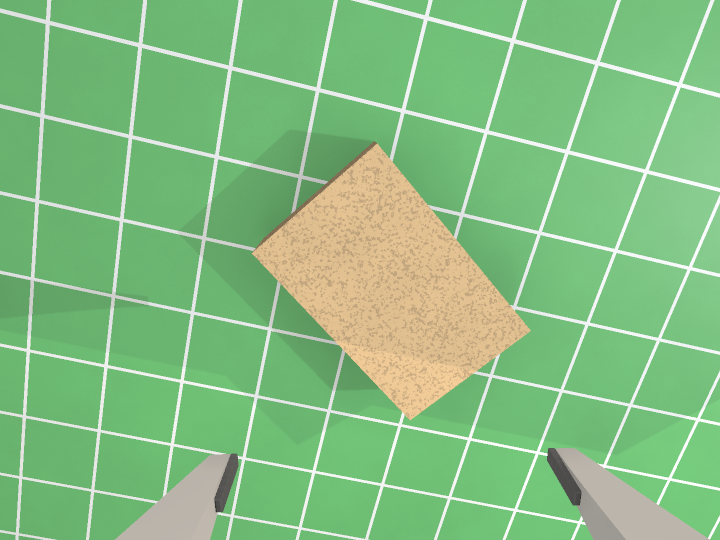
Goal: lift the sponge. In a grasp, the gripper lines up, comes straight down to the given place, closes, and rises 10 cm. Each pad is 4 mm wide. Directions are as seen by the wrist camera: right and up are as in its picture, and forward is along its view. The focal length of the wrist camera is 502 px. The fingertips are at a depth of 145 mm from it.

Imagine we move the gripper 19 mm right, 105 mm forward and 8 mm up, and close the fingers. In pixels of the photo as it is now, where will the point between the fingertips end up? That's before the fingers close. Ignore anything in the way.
(417, 362)

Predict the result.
It slips out as the fingers close.

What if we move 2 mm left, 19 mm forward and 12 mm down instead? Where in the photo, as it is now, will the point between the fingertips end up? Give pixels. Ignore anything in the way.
(382, 472)

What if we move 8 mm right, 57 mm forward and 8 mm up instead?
(402, 384)

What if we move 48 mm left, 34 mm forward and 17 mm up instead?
(252, 374)

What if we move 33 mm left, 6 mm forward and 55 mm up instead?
(280, 265)

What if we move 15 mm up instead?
(393, 403)

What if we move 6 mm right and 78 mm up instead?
(413, 185)
